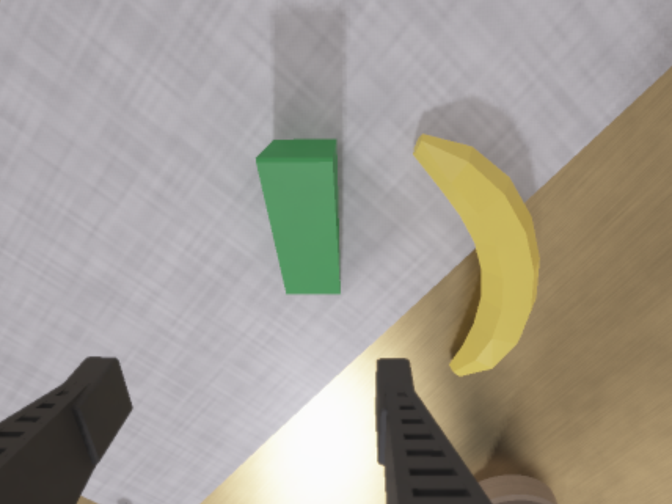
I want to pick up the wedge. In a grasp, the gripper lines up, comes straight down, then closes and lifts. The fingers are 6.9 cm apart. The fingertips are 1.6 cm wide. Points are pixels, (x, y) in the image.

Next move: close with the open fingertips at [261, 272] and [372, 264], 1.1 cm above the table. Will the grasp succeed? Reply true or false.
true
